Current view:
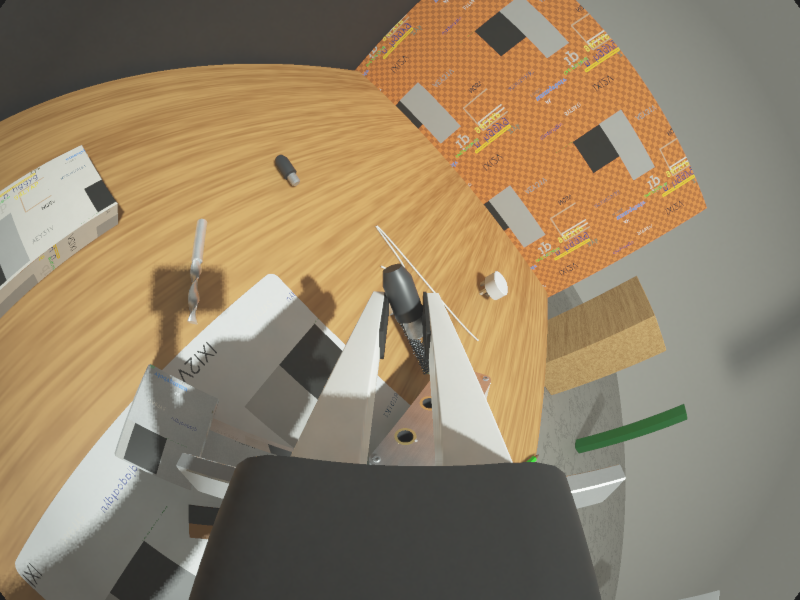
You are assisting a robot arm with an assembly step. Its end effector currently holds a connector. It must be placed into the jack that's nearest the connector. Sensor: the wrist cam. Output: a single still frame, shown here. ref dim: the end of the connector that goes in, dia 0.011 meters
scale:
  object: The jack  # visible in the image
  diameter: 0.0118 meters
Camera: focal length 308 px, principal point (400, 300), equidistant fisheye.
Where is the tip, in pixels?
(417, 335)
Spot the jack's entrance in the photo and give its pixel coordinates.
(405, 436)
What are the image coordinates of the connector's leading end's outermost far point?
(417, 331)
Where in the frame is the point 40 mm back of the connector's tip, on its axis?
(394, 272)
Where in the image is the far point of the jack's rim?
(405, 430)
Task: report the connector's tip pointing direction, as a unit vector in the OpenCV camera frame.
[0.33, 0.85, 0.42]
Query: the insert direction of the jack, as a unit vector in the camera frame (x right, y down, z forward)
[-0.01, 0.89, 0.46]
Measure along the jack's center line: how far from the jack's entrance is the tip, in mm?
83.8 mm
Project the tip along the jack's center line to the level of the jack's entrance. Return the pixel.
(412, 429)
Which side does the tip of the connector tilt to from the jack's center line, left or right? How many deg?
Right, 20°
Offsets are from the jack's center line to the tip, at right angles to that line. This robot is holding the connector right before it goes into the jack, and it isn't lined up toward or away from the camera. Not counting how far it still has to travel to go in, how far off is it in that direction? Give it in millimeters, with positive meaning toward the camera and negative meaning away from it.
-7.0 mm
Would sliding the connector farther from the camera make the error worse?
Yes
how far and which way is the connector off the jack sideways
4.8 mm right
